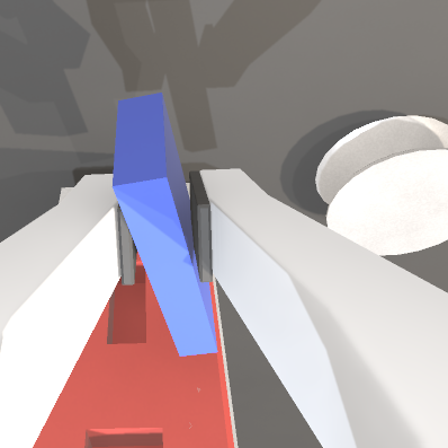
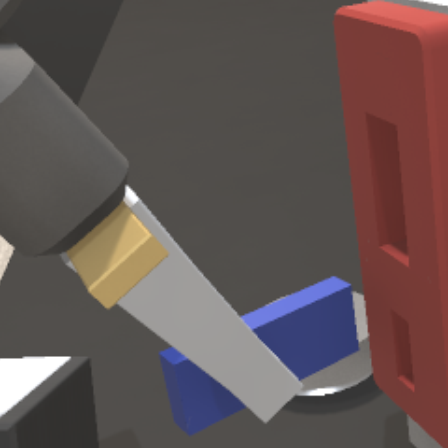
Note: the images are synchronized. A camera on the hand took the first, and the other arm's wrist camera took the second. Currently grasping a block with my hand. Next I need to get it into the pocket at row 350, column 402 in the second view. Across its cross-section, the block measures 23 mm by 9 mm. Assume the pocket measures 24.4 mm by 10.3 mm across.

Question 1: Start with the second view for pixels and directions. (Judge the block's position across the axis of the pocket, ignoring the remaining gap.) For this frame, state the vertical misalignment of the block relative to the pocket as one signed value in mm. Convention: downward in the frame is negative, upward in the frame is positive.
+16.4 mm

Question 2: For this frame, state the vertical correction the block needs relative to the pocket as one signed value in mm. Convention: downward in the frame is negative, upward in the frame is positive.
-16.4 mm

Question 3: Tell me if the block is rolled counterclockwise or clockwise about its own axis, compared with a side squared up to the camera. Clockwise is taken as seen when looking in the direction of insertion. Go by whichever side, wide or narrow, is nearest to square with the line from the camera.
Clockwise

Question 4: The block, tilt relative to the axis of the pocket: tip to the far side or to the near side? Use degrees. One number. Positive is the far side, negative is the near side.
8

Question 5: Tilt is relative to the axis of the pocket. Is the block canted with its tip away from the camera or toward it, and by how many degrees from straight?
Tip away from the camera, 8°

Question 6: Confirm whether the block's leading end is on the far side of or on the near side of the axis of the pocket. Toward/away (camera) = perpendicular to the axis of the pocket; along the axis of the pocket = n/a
Far side

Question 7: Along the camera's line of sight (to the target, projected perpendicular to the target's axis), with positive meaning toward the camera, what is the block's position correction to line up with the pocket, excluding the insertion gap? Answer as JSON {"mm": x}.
{"mm": 10.8}

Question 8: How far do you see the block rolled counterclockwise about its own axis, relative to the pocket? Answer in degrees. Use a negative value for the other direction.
0

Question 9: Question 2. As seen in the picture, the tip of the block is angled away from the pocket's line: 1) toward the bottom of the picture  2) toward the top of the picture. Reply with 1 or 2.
2

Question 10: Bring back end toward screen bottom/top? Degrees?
Toward screen top, 6°
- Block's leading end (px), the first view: [194, 307]
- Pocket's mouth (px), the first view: [127, 299]
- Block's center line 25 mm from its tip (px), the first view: [176, 249]
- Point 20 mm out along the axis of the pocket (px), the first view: [121, 257]
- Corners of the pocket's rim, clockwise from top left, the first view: [111, 262], [145, 261], [146, 343], [106, 344]
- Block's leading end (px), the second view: [346, 313]
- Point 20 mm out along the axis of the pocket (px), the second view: [343, 372]
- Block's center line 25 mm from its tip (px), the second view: [279, 345]
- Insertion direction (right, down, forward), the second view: [0.87, -0.27, 0.41]
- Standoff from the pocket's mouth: 9.0 mm
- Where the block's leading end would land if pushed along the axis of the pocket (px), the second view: [371, 304]
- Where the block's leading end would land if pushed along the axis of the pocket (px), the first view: [194, 325]

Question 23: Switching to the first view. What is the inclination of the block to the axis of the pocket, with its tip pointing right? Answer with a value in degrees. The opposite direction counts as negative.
10

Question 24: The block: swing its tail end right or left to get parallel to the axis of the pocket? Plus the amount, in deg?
10° right
